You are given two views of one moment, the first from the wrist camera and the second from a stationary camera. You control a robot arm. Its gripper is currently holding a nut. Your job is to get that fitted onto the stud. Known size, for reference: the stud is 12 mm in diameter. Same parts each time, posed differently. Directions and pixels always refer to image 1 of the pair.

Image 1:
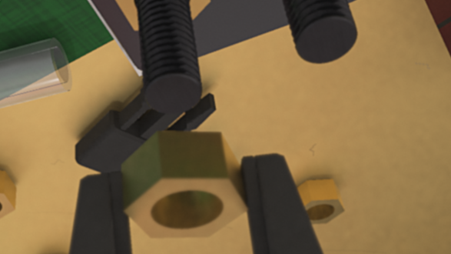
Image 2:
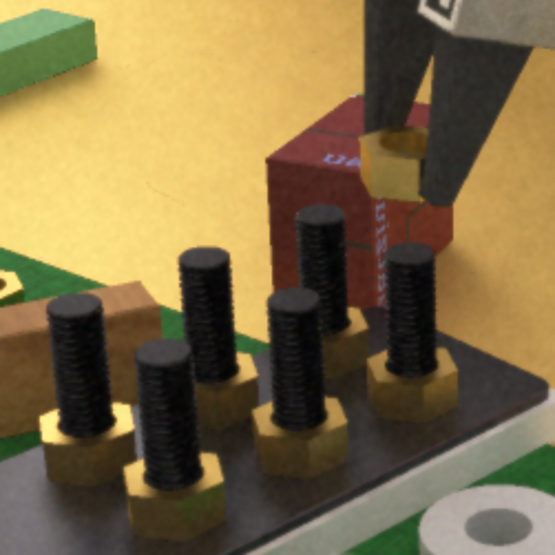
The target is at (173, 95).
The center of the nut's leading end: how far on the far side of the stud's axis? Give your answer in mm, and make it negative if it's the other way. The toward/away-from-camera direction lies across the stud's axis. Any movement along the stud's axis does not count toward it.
0.0
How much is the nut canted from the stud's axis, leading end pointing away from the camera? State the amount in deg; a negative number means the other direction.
0
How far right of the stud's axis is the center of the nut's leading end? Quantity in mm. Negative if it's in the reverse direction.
0.0
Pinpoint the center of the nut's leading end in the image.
(181, 163)
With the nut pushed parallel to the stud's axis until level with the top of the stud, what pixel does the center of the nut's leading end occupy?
(173, 95)
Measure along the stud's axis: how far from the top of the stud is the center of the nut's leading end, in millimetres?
16.7 mm

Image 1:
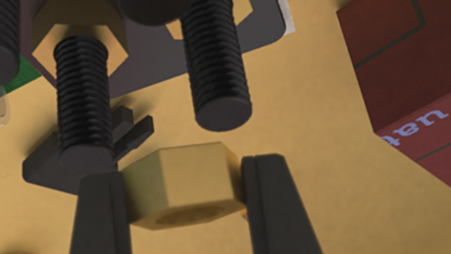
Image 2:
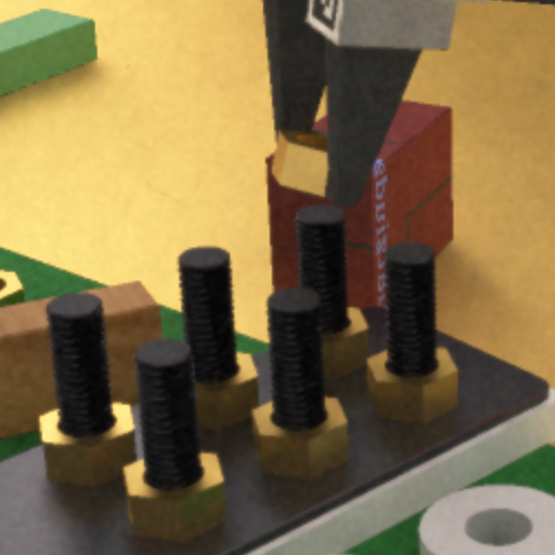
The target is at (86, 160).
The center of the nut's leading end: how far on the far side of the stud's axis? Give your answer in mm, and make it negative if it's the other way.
-15.9
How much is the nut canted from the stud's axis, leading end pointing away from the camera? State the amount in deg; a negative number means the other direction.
-15
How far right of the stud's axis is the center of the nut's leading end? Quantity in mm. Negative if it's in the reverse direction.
+18.3
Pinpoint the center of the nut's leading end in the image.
(180, 162)
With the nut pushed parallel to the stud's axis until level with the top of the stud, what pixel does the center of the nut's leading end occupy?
(173, 109)
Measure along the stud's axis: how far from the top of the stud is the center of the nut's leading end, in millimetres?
12.0 mm

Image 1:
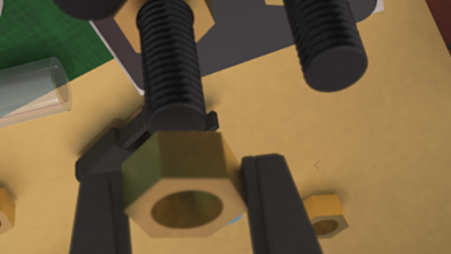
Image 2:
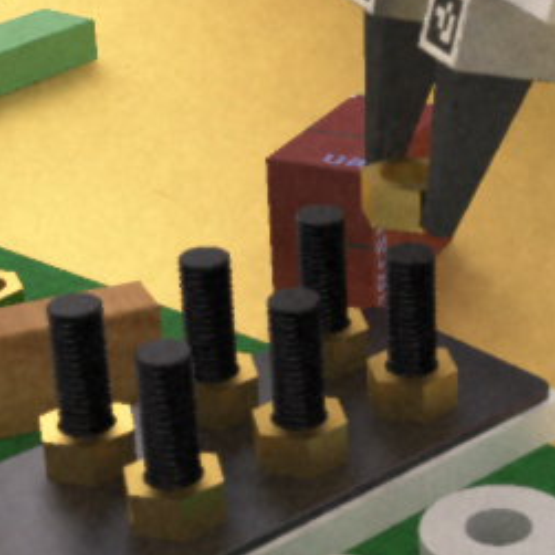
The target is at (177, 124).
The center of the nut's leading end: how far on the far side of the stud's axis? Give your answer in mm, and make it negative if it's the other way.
0.0
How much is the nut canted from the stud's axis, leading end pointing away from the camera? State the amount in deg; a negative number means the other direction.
0
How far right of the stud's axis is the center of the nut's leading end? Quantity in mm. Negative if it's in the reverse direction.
0.0
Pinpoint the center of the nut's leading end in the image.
(181, 163)
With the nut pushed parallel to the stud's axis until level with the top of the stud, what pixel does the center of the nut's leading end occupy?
(177, 124)
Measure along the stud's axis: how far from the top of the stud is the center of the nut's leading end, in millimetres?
9.2 mm

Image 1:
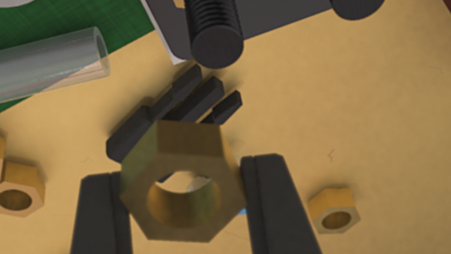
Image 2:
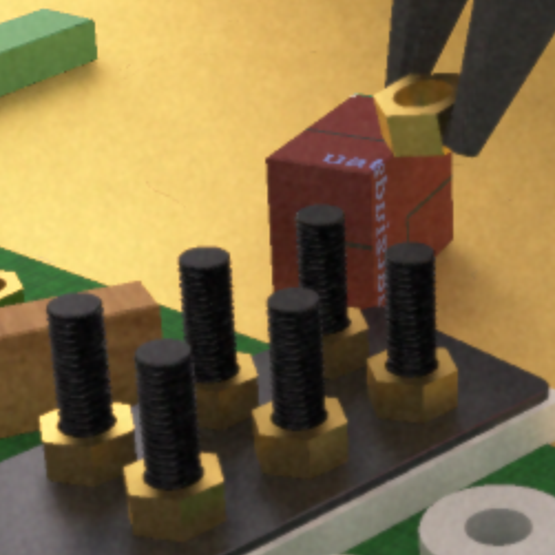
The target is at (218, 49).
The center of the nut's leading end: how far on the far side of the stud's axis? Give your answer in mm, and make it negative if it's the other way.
+0.1
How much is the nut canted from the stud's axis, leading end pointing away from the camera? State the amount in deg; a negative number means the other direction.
+11
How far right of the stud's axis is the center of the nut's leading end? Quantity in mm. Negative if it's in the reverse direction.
-10.5
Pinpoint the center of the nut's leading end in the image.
(181, 165)
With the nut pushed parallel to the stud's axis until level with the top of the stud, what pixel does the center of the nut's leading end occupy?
(170, 56)
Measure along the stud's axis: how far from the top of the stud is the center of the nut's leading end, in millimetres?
32.0 mm
